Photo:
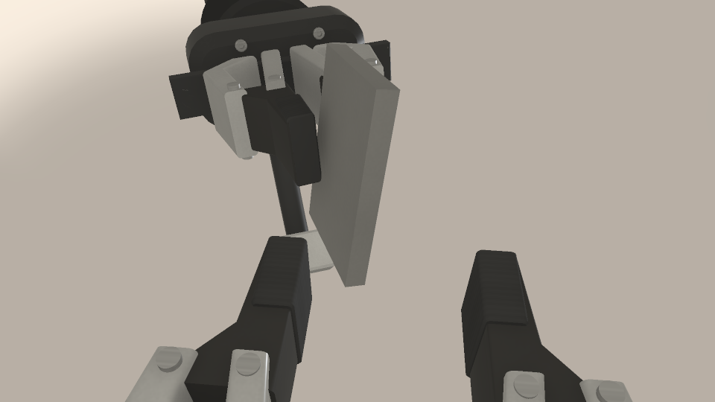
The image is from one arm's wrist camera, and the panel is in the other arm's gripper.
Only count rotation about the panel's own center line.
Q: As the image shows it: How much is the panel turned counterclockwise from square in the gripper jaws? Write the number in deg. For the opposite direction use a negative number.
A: -12
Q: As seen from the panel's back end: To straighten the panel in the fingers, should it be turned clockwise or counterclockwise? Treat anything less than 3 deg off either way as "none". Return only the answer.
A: Clockwise
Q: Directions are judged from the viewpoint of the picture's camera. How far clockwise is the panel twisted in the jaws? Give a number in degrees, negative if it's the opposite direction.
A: 12
